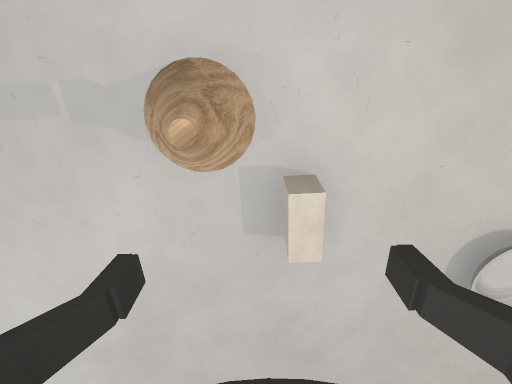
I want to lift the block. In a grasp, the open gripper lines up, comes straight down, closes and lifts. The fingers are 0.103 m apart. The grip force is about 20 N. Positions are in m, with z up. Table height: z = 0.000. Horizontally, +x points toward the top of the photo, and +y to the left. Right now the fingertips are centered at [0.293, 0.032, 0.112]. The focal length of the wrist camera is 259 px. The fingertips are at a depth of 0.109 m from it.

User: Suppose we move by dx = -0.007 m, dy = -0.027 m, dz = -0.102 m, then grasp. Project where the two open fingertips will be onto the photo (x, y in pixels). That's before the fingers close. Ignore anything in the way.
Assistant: [230, 188] and [360, 183]

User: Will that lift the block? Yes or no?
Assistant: Yes

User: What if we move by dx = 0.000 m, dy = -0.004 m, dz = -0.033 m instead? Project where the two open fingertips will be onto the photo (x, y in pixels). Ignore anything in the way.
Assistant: [175, 226] and [366, 219]

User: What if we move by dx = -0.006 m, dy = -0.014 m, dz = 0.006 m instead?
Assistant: [174, 288] and [425, 280]

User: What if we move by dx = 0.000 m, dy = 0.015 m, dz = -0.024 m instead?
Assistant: [132, 237] and [335, 229]

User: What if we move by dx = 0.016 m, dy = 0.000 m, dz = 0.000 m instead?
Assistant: [135, 236] and [395, 227]
